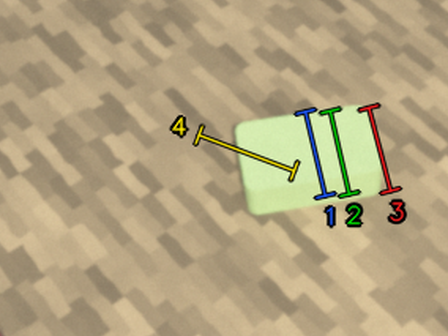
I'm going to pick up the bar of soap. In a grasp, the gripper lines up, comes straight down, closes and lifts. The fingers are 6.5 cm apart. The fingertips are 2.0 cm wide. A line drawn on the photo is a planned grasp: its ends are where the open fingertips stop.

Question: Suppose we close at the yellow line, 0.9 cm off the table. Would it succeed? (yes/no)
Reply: no
